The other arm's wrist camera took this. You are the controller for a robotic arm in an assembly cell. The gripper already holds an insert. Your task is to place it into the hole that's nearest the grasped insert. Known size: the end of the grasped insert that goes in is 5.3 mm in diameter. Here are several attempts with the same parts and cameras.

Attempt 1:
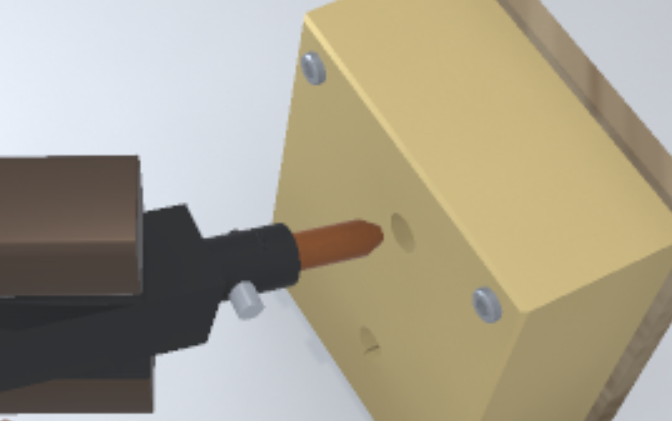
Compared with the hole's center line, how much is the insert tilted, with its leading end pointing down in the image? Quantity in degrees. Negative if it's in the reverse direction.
10.3

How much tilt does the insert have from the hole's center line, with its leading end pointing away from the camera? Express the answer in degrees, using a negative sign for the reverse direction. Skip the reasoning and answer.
5.4

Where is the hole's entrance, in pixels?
(402, 233)

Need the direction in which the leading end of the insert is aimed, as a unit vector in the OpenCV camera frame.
[0.91, -0.21, 0.35]

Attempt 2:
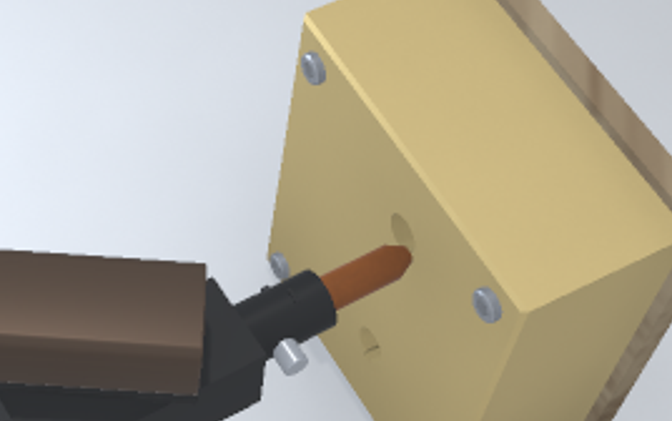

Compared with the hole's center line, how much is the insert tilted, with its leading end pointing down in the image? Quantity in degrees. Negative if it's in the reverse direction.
-2.2

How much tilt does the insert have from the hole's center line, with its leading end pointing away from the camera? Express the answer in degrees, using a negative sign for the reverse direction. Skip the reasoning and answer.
-0.5

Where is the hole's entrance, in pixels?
(402, 233)

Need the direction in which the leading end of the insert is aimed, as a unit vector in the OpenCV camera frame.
[0.87, -0.43, 0.26]

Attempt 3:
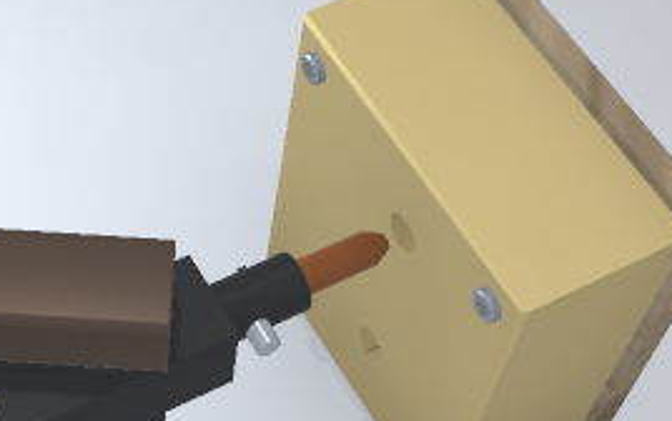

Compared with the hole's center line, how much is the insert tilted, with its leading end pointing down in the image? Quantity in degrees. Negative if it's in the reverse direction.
0.0

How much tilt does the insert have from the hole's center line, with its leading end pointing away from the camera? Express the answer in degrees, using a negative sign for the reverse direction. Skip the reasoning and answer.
0.0

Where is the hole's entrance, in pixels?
(402, 233)

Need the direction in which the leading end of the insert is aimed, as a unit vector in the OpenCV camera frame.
[0.88, -0.39, 0.26]

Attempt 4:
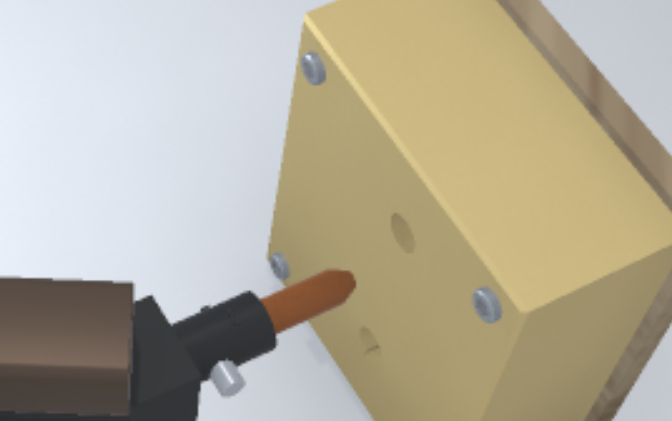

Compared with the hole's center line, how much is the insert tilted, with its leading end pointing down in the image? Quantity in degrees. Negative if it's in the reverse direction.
0.0

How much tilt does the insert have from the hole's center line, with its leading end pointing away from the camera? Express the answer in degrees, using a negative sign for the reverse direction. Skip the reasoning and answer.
0.0

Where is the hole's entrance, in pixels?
(402, 233)

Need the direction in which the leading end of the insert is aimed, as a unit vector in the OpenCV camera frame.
[0.88, -0.39, 0.26]

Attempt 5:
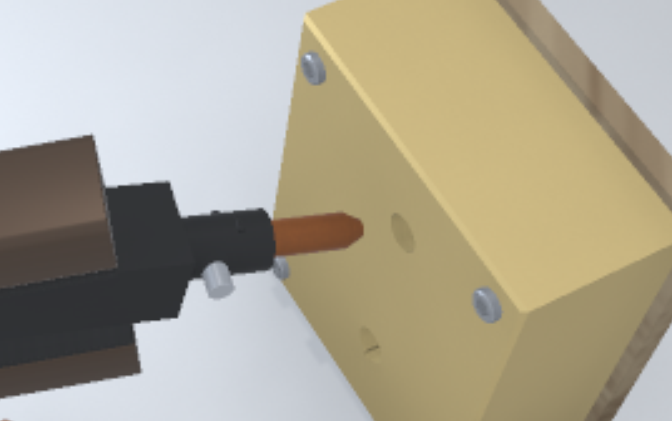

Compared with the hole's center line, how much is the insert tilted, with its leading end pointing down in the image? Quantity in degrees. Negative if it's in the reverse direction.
15.9

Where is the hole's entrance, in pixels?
(402, 233)

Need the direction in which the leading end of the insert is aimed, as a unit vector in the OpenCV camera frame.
[0.95, -0.12, 0.28]

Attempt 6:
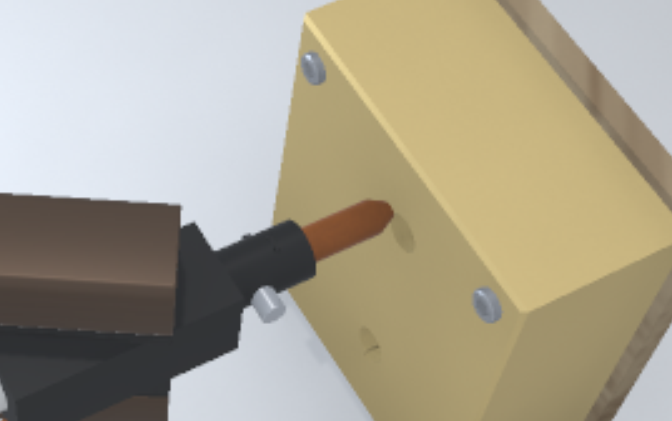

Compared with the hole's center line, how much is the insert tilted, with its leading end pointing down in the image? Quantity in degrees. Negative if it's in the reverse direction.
0.0

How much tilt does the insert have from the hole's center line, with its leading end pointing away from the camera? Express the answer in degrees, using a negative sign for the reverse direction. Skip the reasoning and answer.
0.0

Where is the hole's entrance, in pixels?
(402, 233)

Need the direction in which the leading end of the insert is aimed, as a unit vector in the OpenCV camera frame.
[0.88, -0.39, 0.26]
